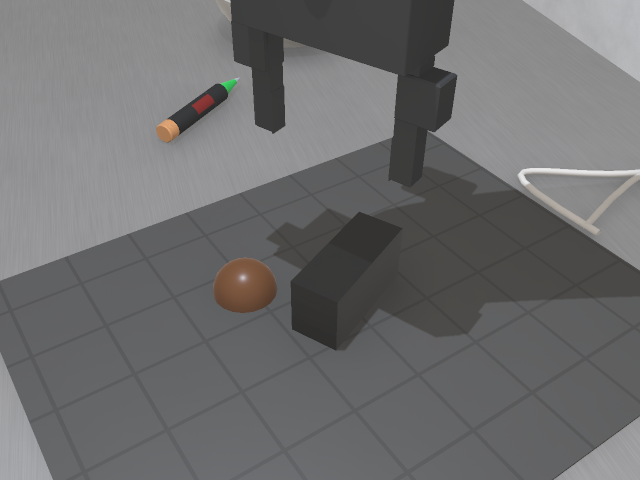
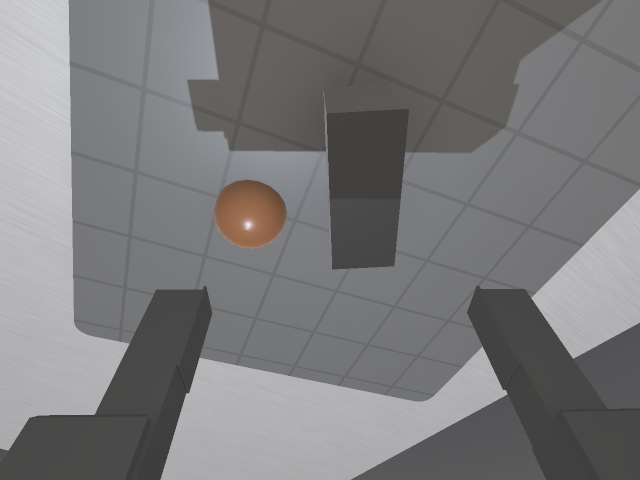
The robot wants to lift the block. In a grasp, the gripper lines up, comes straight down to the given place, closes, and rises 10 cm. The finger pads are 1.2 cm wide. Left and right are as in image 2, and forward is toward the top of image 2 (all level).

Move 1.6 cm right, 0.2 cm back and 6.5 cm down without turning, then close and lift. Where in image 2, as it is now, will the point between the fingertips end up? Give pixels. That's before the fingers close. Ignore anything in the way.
(367, 201)

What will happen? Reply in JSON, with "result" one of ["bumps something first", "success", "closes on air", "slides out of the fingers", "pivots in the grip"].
{"result": "closes on air"}
